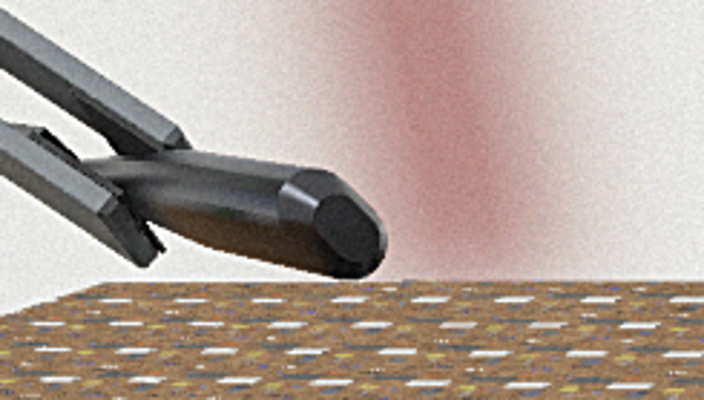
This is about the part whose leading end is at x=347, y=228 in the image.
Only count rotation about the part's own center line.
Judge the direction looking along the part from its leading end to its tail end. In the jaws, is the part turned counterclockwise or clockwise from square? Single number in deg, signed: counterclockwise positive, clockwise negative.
-1
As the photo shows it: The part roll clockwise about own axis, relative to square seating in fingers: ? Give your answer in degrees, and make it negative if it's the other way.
1
